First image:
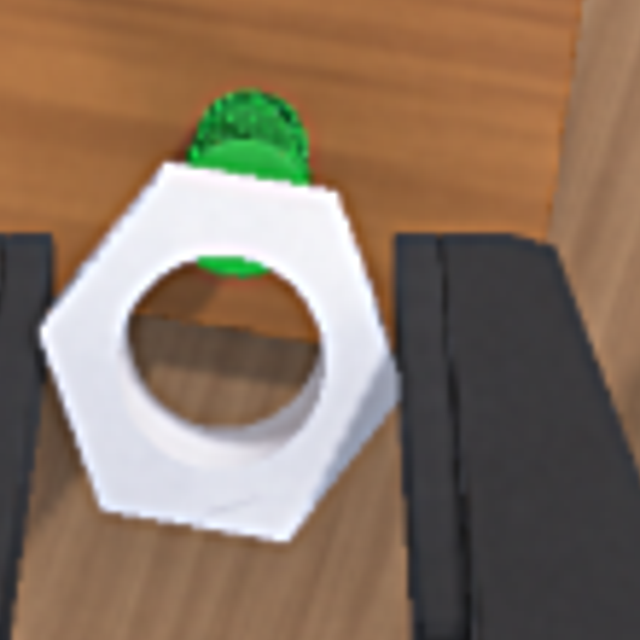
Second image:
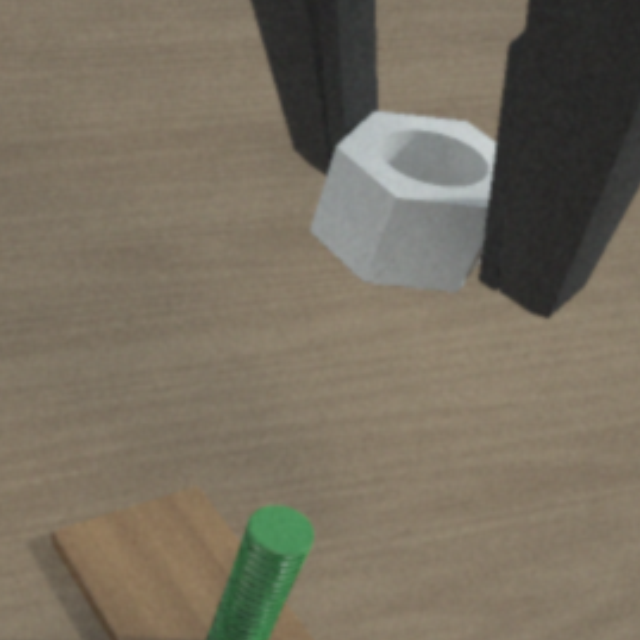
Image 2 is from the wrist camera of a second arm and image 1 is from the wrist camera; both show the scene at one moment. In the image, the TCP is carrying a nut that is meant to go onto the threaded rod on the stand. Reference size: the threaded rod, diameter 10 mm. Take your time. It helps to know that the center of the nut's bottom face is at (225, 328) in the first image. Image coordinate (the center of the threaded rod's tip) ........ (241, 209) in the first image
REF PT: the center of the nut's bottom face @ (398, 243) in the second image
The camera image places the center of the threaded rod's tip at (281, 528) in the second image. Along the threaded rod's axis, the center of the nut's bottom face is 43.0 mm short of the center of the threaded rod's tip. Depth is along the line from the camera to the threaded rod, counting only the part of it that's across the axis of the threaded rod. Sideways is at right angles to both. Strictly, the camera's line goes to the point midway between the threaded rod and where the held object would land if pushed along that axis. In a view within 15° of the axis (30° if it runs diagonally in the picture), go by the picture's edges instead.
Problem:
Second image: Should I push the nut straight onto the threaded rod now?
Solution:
Yes. It's lined up and straight, so slide it straight on.
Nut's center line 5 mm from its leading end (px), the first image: (223, 347)
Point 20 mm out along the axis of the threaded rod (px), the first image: (235, 256)
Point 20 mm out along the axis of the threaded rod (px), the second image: (326, 419)
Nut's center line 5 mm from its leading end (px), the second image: (418, 194)
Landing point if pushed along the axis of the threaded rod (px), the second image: (282, 528)
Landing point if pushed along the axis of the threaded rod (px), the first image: (241, 208)
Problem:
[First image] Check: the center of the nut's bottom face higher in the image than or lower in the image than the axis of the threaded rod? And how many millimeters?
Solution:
0 mm
